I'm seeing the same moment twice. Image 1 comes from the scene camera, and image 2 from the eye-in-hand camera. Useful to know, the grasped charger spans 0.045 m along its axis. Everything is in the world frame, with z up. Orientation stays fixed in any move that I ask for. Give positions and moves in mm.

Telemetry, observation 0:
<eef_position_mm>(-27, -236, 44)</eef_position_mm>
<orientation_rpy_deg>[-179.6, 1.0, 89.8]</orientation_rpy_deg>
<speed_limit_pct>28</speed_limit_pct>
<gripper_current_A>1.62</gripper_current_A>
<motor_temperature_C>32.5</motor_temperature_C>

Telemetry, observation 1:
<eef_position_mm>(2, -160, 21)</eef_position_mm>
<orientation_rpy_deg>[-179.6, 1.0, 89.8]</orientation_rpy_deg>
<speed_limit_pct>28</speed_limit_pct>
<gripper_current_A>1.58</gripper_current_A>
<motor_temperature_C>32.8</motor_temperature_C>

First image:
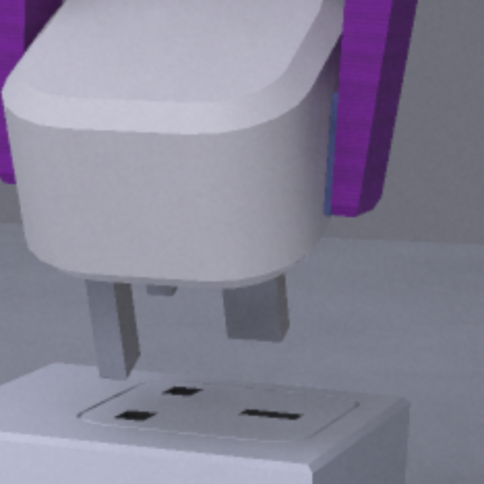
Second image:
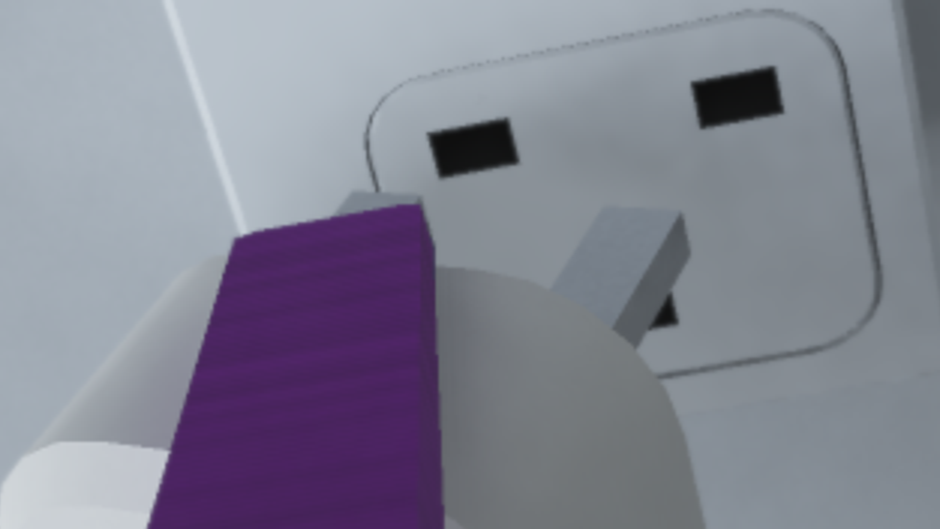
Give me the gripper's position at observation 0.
(-27, -236, 44)

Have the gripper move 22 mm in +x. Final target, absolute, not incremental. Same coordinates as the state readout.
(24, -160, 21)
